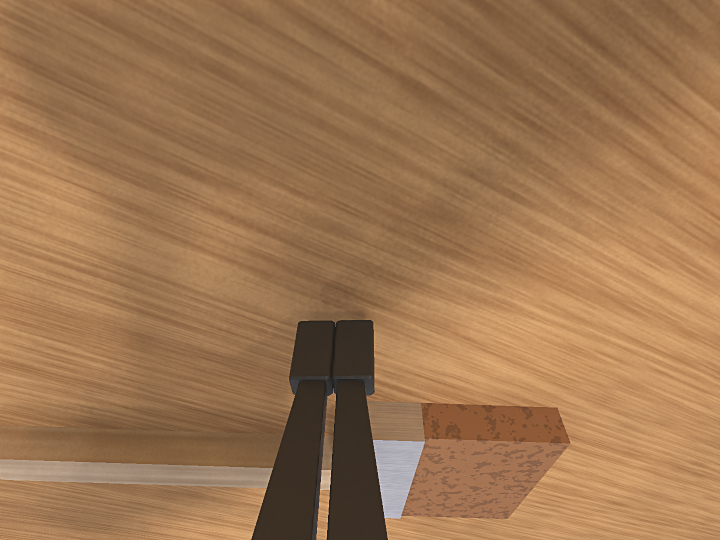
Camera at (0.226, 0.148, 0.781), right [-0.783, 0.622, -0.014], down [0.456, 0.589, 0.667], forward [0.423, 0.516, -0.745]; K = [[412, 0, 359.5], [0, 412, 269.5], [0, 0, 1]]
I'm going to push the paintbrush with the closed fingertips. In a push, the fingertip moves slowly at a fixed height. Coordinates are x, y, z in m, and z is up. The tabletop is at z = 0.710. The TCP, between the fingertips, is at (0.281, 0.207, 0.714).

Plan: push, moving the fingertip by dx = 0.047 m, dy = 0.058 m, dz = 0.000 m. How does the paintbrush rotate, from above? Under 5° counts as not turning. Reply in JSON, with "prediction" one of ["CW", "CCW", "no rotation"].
{"prediction": "no rotation"}
